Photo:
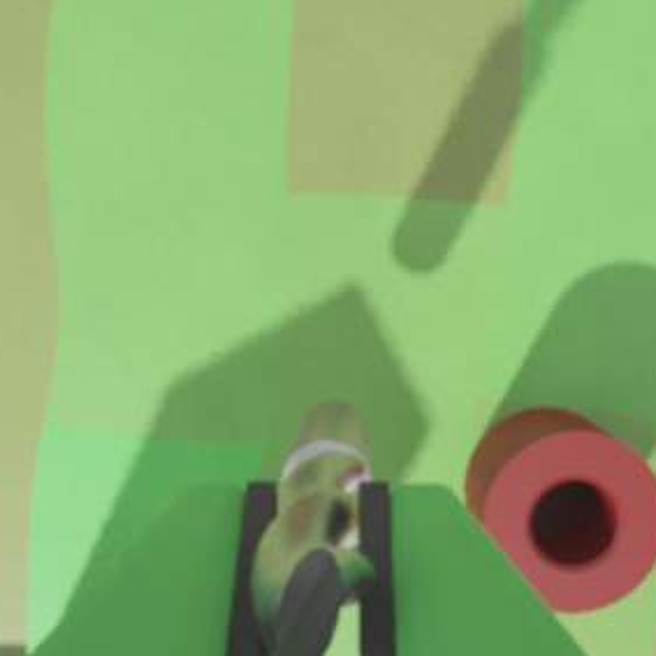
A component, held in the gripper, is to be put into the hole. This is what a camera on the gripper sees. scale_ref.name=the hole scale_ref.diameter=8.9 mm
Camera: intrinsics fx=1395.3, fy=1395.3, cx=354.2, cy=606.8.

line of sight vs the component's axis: 7.3°
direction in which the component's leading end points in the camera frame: [0.00, -0.25, 0.97]
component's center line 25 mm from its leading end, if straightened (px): (328, 470)
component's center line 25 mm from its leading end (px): (328, 473)
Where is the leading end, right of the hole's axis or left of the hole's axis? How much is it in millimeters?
24.3 mm left
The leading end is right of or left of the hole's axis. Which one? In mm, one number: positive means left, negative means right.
+24.3
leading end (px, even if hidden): (333, 434)
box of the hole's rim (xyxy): [531, 480, 619, 566]
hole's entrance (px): (575, 524)
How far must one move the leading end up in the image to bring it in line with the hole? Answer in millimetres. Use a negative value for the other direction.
-9.3
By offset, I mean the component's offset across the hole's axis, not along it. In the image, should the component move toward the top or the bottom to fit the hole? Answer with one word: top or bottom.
bottom
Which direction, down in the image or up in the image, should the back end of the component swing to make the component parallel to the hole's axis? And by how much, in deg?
0.6° up
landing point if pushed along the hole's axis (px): (333, 431)
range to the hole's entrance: 14.3 cm
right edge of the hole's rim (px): (619, 524)
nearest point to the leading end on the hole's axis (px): (578, 528)
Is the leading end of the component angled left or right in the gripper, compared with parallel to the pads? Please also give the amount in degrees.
0.1° right
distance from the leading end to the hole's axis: 26.0 mm
